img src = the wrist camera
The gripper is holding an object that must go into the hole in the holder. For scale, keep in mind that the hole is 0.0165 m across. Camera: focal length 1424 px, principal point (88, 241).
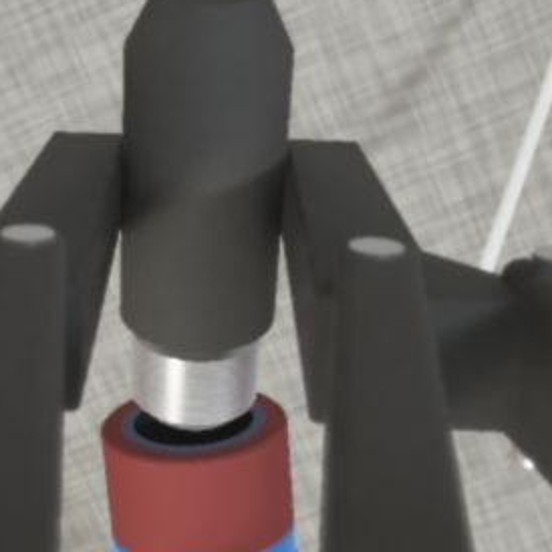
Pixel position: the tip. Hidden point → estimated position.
(192, 404)
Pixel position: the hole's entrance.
(193, 420)
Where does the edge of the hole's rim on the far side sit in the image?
(191, 396)
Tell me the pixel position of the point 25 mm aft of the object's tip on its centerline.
(200, 232)
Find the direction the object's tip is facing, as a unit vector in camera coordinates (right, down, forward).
[0.00, 0.88, 0.47]
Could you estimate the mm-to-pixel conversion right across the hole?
7.3
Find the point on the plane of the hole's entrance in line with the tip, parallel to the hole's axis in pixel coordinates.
(196, 449)
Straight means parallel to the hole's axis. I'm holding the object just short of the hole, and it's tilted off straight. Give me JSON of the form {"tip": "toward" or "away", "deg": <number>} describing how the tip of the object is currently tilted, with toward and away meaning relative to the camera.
{"tip": "away", "deg": 11.0}
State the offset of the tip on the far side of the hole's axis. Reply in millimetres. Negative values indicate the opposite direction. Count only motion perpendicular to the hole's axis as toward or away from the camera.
-9.3
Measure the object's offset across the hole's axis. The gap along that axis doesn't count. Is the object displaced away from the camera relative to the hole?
No
